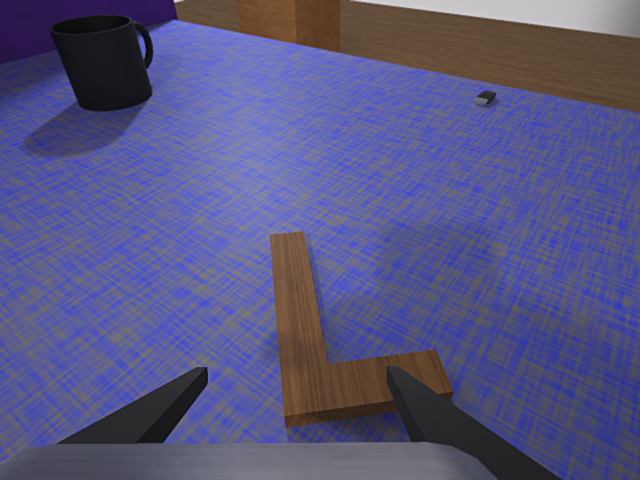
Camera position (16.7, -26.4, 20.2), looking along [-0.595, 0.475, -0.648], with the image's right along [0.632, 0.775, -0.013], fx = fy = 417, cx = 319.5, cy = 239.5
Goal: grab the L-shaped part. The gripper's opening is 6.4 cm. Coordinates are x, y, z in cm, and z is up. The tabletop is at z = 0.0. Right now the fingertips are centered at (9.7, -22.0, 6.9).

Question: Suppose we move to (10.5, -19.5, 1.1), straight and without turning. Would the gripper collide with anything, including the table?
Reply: No

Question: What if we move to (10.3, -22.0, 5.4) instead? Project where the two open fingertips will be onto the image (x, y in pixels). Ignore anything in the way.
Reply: (222, 408) and (394, 407)

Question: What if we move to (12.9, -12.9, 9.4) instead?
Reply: (450, 258) and (620, 257)

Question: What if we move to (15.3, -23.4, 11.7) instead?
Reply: (232, 479) and (570, 477)

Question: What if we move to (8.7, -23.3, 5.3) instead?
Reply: (171, 400) and (339, 399)
